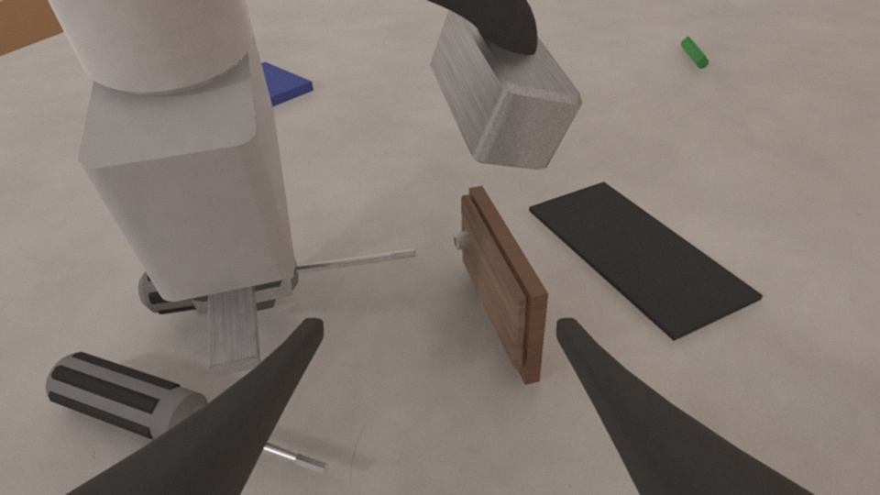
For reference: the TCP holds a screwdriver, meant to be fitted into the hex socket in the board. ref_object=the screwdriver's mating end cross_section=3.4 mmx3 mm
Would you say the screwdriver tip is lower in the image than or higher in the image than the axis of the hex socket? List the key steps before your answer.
Tip at [415, 252], hex socket at [455, 241]
Gap along the axis ≈ 15.1 mm
Pushed straight in, it lands at [451, 245]
Its miss has a component of 2.7 px toward the bottom of the picture
Scale that way ≈ 2.5 px/mm
Offset = 2.7 / 2.5 = 1.1 mm
Answer: lower
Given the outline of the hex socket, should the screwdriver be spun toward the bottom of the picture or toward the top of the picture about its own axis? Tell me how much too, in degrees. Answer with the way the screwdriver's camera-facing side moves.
Can't tell exactly from this view: probably between 6 degrees up and 49 degrees down. A closer look or another angle would help.
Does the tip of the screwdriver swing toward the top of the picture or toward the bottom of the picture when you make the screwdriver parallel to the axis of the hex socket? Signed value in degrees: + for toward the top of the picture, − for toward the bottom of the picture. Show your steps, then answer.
Tip at [415, 252]
50 mm back along its center line: [290, 270]
If it were straight, that would be at [289, 277]
The difference has a component of 7.0 px toward the top of the picture
At about 2.55 px/mm, that's 7.0 / 2.55 = 2.7 mm
Its back end leans asin(2.7 / 50) = 3° that way, so its tip points toward the bottom of the picture
Answer: 3
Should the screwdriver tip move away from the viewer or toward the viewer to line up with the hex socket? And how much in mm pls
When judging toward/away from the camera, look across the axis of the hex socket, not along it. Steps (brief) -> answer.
Tip at [415, 252], hex socket at [455, 241]
Gap along the axis ≈ 15.1 mm
Pushed straight in, it lands at [451, 245]
Its miss has a component of 4.5 px away from the viewer
Scale that way ≈ 0.5 px/mm
Offset = 4.5 / 0.5 = 9.0 mm
Answer: 9.0 mm toward
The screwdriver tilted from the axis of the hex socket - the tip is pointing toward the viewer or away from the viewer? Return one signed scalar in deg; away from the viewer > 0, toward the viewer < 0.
-6
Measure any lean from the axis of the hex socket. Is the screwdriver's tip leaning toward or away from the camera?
It's leaning toward the camera.
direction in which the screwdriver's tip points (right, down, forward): [0.99, -0.14, 0.07]
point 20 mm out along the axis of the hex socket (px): [405, 251]
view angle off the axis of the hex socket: 78 degrees
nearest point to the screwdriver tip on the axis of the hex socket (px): [417, 249]
